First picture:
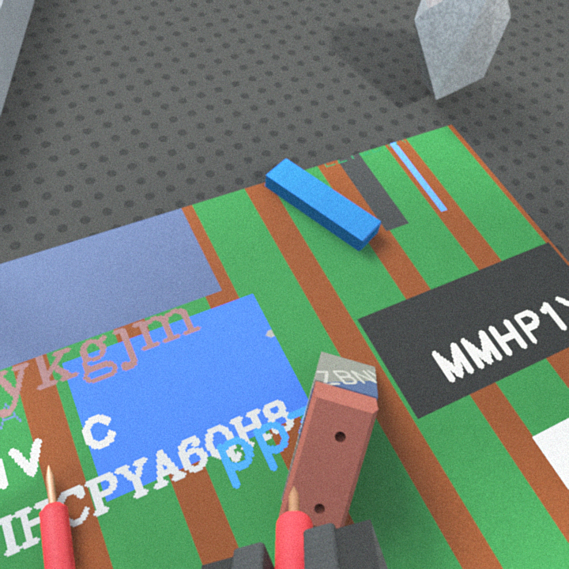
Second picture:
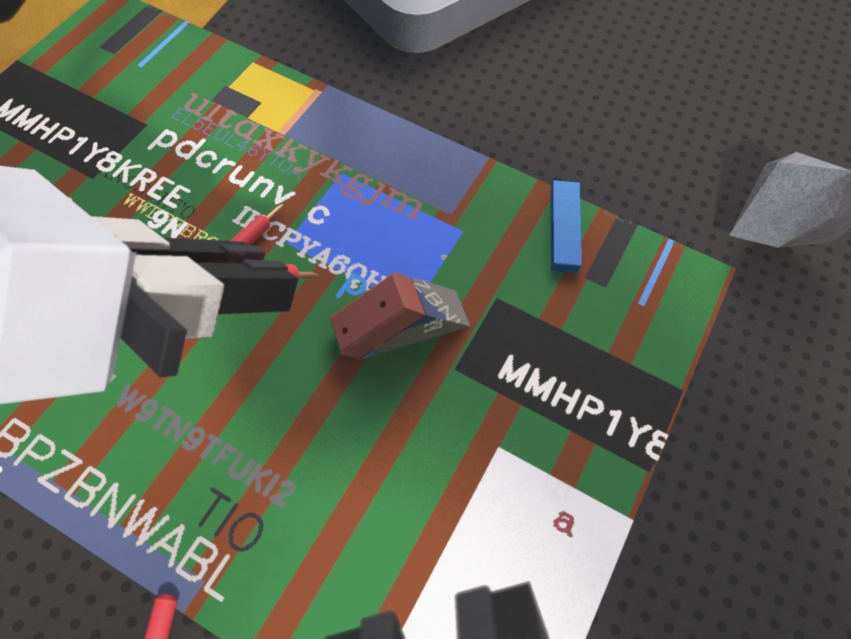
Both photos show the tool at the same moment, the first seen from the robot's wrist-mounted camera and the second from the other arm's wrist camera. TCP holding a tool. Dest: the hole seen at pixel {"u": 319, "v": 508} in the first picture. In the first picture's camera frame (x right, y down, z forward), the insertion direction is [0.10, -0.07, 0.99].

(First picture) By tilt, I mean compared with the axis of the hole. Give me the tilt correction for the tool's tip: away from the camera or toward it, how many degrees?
Away from the camera, 13°

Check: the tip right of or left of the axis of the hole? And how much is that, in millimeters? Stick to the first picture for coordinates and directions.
7.9 mm left

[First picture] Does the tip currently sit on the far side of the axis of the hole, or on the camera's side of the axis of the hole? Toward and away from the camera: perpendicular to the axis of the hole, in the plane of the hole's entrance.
Camera's side

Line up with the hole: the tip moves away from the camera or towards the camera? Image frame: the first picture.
Away
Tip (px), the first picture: [294, 486]
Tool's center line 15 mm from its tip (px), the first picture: [294, 526]
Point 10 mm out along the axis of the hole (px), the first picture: [318, 523]
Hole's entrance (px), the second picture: [344, 330]
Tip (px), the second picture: [319, 275]
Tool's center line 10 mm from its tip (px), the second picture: [300, 275]
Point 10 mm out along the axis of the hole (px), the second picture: [330, 326]
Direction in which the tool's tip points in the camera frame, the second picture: [0.65, -0.04, 0.76]
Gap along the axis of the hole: 31.9 mm
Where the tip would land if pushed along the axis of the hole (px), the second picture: [366, 292]
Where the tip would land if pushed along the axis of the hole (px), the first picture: [302, 445]

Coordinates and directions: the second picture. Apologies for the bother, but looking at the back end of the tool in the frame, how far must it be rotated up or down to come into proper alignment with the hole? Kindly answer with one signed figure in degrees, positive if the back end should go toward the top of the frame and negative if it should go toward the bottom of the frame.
+15°

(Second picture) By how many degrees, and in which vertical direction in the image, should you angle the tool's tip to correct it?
15° down
